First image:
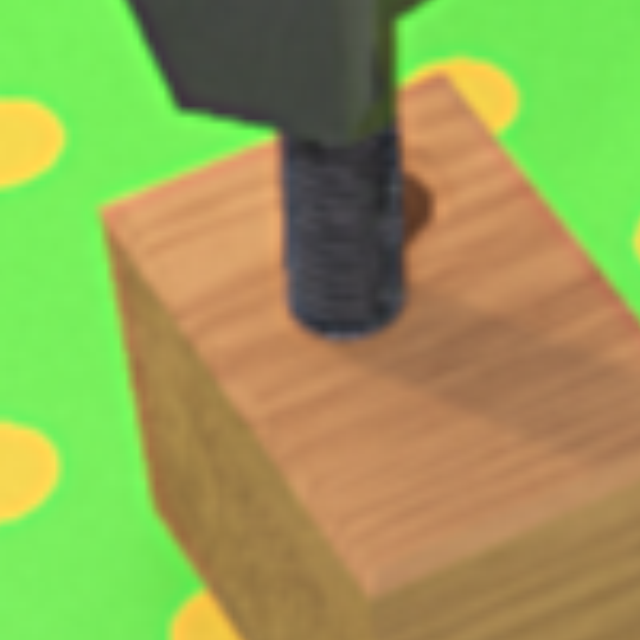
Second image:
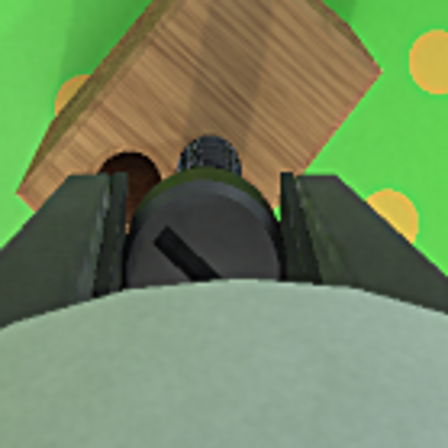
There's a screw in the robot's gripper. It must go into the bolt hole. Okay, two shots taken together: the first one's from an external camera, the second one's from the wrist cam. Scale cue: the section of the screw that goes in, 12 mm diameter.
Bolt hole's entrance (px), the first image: [368, 194]
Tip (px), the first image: [345, 301]
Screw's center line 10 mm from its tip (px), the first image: [342, 226]
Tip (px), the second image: [209, 168]
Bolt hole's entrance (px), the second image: [127, 191]
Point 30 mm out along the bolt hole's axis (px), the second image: [113, 261]
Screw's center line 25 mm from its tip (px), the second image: [206, 211]
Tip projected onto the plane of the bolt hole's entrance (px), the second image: [209, 167]
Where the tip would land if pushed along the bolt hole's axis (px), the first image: [346, 305]
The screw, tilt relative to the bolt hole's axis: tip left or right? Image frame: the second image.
Right
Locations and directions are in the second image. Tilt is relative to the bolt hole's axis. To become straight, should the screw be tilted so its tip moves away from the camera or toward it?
It should be tilted so its tip moves toward the camera.
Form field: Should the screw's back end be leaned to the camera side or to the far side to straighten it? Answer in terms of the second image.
The back end should be leaned 3° to the far side.
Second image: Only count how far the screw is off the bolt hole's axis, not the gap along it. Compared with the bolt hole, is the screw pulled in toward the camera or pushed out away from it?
Pulled in
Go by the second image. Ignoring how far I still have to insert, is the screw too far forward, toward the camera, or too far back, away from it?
It's too far forward.
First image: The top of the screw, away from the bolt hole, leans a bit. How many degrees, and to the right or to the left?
4° to the right
